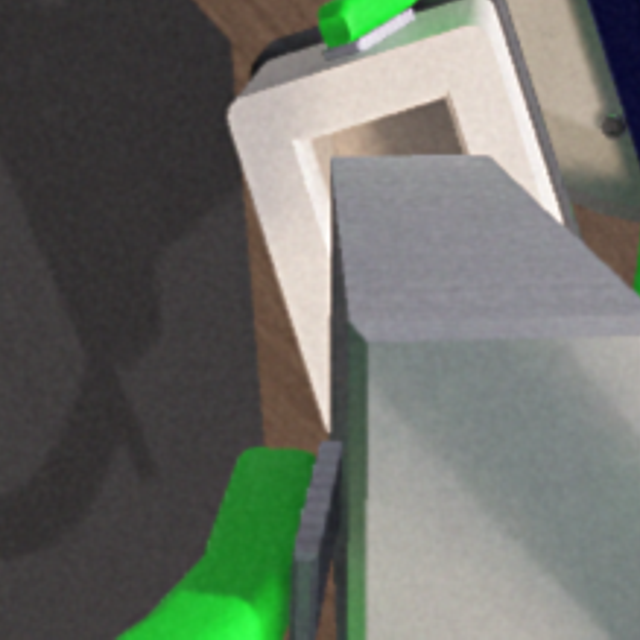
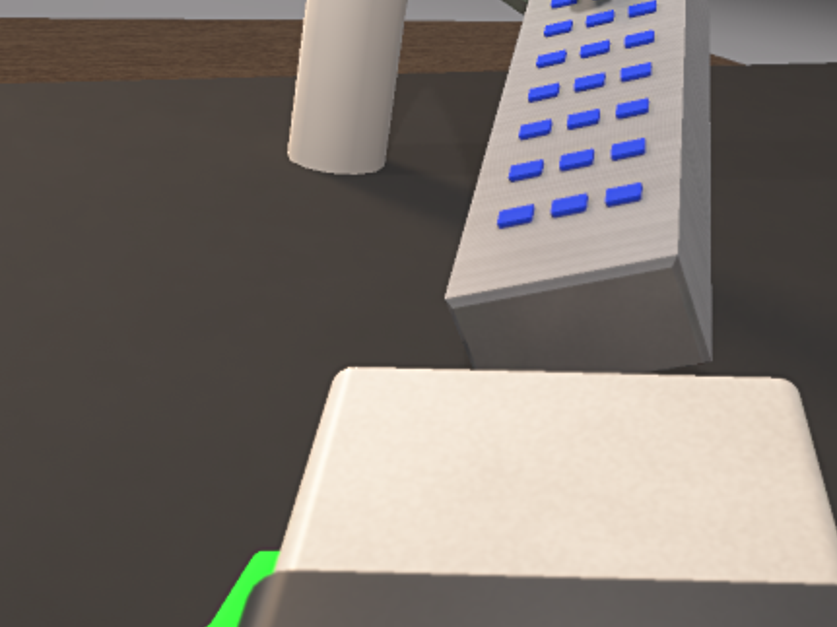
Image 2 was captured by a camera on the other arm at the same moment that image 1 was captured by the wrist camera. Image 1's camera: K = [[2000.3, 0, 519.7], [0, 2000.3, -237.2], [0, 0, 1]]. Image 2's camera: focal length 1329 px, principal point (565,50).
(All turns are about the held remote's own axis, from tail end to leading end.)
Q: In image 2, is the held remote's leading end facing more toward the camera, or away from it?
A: toward
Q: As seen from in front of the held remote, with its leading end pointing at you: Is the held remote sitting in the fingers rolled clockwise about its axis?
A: yes
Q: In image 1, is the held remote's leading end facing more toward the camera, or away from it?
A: away
